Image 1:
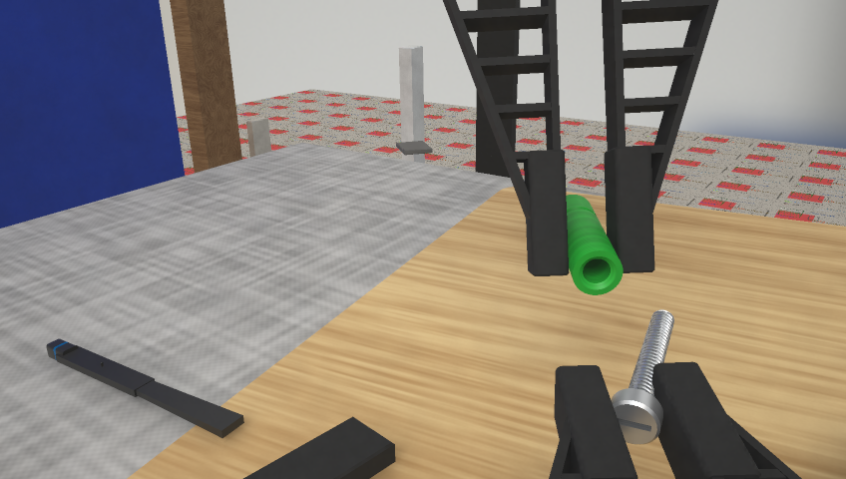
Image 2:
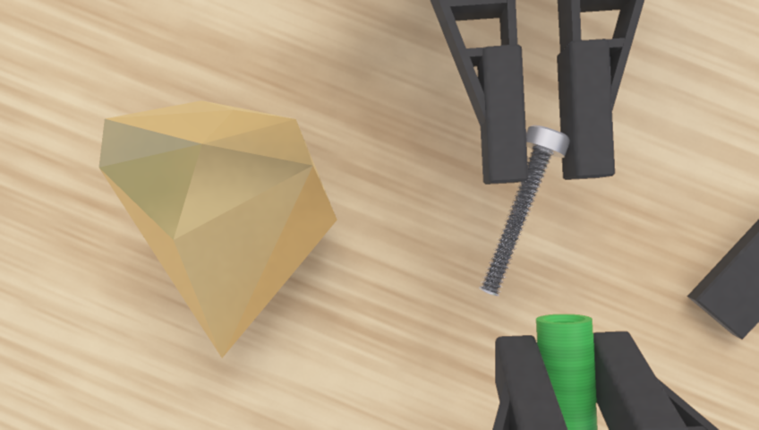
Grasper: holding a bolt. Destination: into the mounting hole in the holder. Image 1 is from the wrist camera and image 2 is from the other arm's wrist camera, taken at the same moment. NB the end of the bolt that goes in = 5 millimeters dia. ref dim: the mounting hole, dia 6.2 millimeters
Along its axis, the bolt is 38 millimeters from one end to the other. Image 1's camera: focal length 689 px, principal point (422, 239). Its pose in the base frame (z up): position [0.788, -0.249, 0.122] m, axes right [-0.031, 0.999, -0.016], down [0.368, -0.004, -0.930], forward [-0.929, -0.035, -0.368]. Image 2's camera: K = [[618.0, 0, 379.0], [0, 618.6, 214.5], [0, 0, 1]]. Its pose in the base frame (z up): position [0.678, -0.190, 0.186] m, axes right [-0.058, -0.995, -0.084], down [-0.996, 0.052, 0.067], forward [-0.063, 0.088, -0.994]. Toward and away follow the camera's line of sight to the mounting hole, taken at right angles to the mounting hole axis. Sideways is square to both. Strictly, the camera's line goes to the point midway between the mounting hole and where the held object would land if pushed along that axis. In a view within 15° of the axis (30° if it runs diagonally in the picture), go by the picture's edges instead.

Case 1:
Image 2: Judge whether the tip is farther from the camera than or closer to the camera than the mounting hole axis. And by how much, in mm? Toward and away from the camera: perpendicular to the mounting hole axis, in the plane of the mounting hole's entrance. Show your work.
Image 2: tip at (488, 292), mounting hole at (563, 318)
Image 1: tip at (663, 319), mounting hole at (597, 273)
Let g be the gap along the axis, d the offset away from image 2's camera, and s the offset to the right in image 2
s ≈ -15.3 mm
In image 2 it looks 5.7 mm out along the axis: 0.98 g + 0.19 d + 0.01 s = 5.7
In image 1 it looks 14.6 mm out along the axis: 0.49 g + 0.73 d - 0.47 s = 14.6
Solving: g = 4.6 mm, d = 7.1 mm
=> farther, 7.1 mm

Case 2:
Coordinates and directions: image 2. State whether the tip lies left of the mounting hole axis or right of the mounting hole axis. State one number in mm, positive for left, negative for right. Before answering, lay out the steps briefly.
Tip at (488, 292), mounting hole at (563, 318)
Gap along the axis ≈ 4.6 mm
Pushed straight in, it lands at (489, 313)
Its miss has a component of 73.7 px left
Scale that way ≈ 4.82 px/mm
Offset = 73.7 / 4.82 = 15.3 mm
=> 15.3

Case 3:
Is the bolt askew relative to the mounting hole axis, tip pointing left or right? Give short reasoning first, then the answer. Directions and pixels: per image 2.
Tip at (488, 292)
30 mm back along its center line: (537, 165)
If it were straight, that would be at (481, 156)
The difference has a component of 55.0 px right
At about 4.65 px/mm, that's 55.0 / 4.65 = 11.8 mm
Its rear end leans asin(11.8 / 30) = 23° that way, so its tip points left
=> left
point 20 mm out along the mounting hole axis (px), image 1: (618, 320)
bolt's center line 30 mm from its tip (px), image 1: (639, 398)
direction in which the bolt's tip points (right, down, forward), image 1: [0.43, -0.40, 0.81]
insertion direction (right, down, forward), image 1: [0.03, -0.41, 0.91]
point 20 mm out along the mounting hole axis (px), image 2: (558, 221)
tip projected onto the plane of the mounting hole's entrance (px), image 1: (657, 308)

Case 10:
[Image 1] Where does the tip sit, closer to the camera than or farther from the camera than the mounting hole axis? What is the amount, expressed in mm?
farther, 14.6 mm
